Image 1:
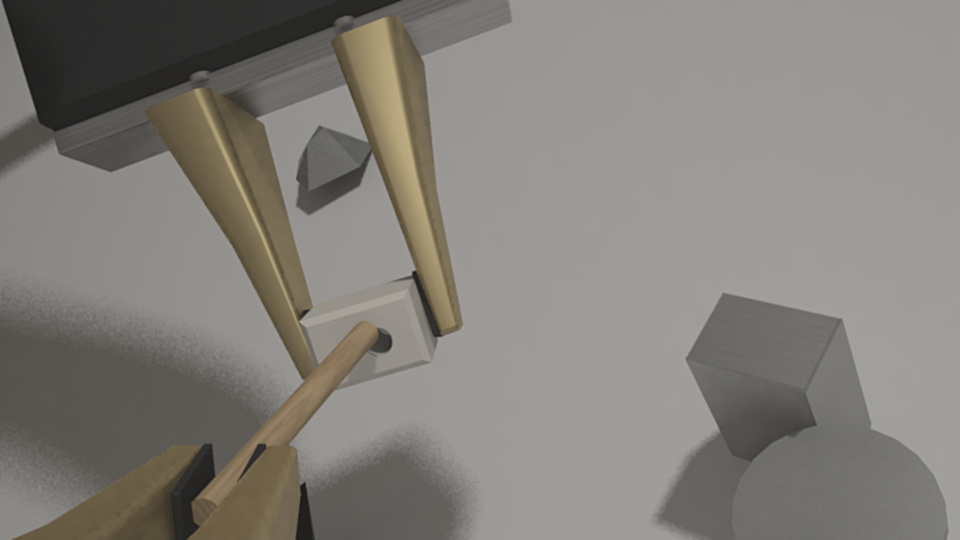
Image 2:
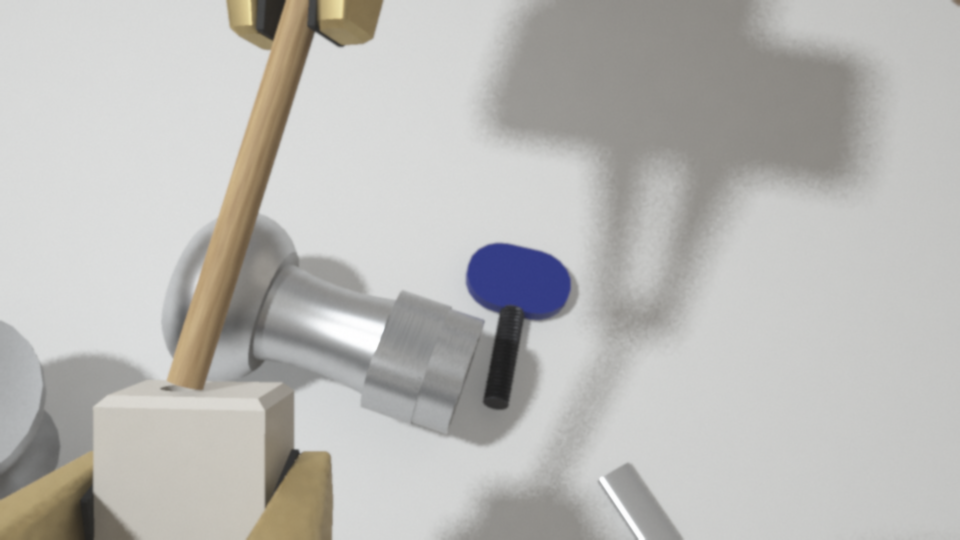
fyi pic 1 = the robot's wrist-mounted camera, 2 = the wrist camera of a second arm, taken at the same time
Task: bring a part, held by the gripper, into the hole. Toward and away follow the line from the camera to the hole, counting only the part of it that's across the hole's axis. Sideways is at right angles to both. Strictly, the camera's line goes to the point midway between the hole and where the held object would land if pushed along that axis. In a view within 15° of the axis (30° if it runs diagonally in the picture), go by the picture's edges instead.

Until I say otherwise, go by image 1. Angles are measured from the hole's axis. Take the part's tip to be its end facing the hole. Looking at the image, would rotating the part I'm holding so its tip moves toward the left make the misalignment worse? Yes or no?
No
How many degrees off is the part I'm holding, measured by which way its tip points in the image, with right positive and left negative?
5°
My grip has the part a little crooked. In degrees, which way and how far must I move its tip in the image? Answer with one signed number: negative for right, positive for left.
5°
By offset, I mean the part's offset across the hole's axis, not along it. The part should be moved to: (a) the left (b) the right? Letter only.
b
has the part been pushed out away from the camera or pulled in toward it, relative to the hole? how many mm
pulled in toward the camera, 0.7 mm
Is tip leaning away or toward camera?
toward
